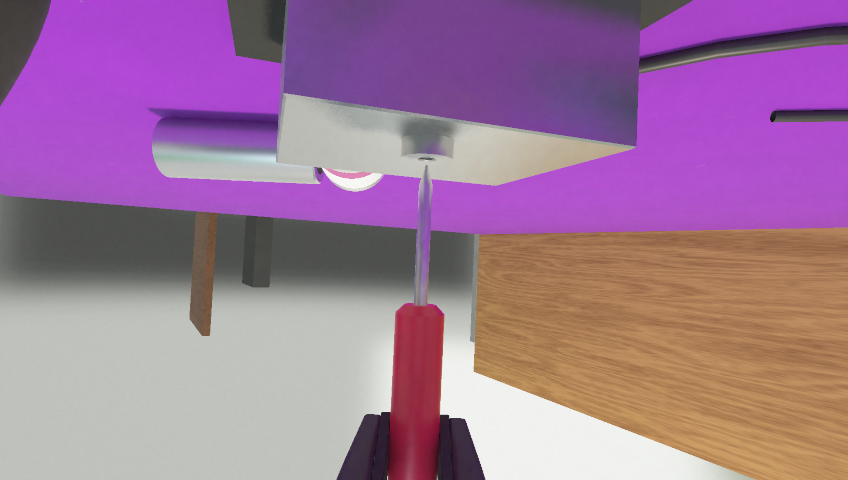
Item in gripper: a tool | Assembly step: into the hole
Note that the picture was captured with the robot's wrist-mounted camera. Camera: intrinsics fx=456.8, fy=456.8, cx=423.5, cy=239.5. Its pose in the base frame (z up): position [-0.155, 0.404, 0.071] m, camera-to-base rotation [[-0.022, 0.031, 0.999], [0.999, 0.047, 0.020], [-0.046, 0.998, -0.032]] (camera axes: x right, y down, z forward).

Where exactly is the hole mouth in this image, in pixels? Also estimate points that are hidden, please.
[427, 159]
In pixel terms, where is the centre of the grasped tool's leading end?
[426, 165]
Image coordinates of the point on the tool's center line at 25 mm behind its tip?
[421, 269]
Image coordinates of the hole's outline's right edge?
[435, 159]
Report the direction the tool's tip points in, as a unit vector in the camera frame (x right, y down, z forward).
[0.05, -1.00, 0.03]
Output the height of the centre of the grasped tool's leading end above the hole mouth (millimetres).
1.5
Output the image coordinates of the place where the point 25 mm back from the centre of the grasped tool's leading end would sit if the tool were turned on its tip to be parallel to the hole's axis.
[421, 269]
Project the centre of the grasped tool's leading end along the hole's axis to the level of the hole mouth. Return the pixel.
[427, 158]
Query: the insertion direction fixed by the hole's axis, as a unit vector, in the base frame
[0.00, 0.00, -1.00]
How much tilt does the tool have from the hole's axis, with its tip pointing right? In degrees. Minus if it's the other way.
0
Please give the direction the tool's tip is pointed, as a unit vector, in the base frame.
[0.00, 0.00, -1.00]
